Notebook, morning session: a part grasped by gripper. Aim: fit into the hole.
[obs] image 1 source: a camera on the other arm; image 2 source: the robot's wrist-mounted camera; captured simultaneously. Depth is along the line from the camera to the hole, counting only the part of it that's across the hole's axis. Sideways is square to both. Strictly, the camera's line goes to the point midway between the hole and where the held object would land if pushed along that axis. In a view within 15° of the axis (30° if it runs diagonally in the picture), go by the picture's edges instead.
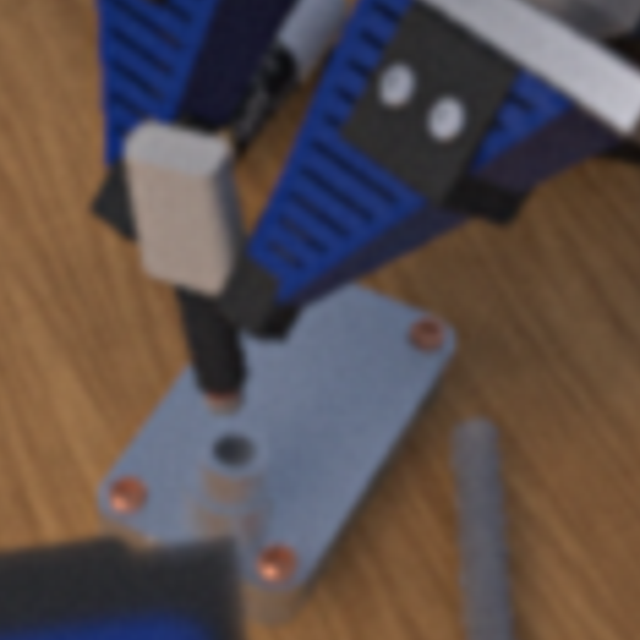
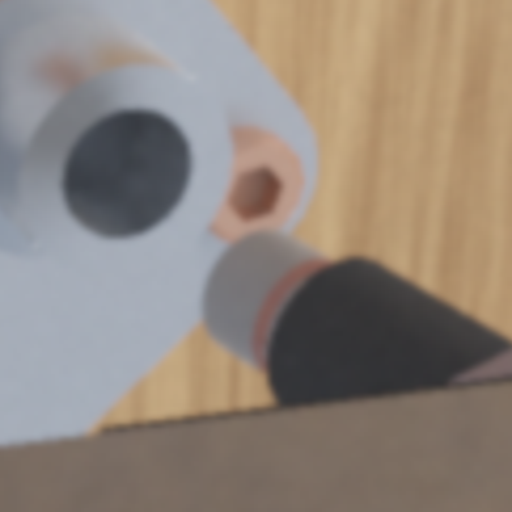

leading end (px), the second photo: (250, 287)
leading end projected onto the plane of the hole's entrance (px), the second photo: (155, 202)
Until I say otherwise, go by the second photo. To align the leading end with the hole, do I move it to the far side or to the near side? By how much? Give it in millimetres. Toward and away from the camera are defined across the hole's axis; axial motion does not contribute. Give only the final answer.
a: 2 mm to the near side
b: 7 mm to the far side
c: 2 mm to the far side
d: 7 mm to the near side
a
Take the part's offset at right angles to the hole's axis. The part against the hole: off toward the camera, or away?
away
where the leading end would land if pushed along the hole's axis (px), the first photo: (221, 445)
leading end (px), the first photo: (226, 401)
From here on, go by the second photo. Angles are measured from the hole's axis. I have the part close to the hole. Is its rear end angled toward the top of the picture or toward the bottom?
Top
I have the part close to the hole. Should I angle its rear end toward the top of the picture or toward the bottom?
Bottom
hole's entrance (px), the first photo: (234, 450)
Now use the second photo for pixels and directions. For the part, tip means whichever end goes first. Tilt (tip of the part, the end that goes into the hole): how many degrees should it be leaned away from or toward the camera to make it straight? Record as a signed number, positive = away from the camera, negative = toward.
10°
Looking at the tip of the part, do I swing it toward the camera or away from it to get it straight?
Away
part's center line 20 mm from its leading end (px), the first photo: (208, 312)
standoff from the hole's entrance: 10 mm
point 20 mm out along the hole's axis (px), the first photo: (245, 361)
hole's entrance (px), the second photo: (128, 174)
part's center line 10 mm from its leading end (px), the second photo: (393, 375)
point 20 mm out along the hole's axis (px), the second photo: (327, 350)
